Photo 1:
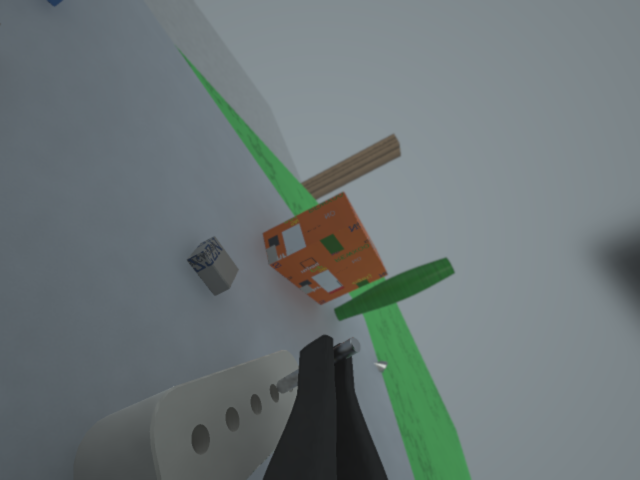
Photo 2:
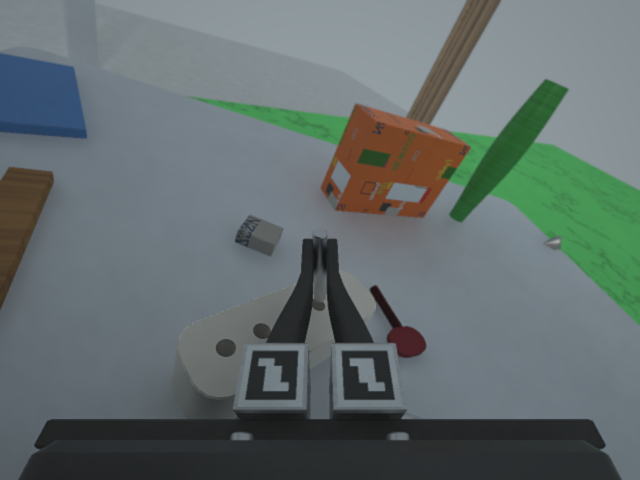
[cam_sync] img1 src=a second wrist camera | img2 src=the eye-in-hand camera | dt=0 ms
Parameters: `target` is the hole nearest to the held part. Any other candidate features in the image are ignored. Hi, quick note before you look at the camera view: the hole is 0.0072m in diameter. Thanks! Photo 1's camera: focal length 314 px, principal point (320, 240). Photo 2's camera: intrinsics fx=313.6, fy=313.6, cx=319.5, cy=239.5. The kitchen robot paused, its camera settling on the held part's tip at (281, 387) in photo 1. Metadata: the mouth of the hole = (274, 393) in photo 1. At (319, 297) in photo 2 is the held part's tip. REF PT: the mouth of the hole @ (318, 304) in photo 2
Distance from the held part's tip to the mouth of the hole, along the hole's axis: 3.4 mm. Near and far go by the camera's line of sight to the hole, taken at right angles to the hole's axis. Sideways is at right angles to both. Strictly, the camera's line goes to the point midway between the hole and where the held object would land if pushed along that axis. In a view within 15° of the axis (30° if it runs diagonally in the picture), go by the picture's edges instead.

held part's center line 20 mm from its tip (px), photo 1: (314, 368)
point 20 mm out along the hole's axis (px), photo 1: (317, 375)
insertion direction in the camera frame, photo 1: [-0.88, 0.43, 0.18]
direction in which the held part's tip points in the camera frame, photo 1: [-0.68, 0.57, 0.46]
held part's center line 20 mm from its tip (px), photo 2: (319, 270)
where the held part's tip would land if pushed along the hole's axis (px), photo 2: (317, 302)
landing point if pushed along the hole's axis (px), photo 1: (274, 389)
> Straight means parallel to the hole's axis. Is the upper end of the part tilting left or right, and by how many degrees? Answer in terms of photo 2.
Left, 15 degrees
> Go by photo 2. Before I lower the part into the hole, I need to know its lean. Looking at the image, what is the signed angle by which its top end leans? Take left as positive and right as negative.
15°
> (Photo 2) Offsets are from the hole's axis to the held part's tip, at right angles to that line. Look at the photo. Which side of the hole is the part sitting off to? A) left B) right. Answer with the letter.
A
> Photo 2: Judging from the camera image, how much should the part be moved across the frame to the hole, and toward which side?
1 mm toward the right
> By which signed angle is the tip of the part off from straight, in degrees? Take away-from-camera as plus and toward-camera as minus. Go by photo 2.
+16°
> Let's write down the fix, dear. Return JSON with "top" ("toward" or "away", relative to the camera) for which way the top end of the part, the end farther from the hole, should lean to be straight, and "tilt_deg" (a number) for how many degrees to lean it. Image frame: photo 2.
{"top": "away", "tilt_deg": 16}
